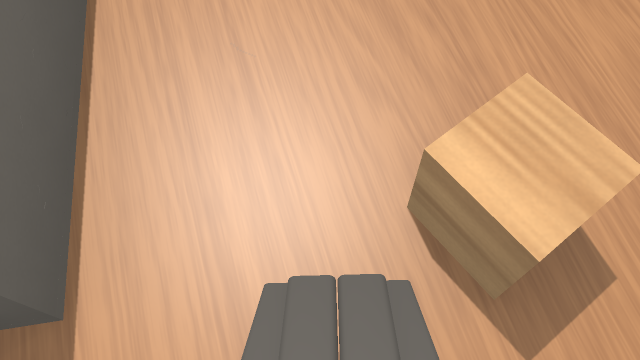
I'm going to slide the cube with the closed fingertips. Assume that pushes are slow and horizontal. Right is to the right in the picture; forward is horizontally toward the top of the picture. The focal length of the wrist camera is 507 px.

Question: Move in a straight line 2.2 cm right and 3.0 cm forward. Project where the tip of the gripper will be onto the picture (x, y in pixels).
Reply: (454, 153)

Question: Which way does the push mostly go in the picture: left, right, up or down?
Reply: up

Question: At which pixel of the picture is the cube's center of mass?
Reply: (509, 190)

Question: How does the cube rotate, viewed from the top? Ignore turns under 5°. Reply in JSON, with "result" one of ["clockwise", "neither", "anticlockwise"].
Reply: {"result": "clockwise"}

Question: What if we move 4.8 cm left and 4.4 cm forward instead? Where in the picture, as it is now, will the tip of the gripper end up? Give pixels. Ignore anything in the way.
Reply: (89, 98)
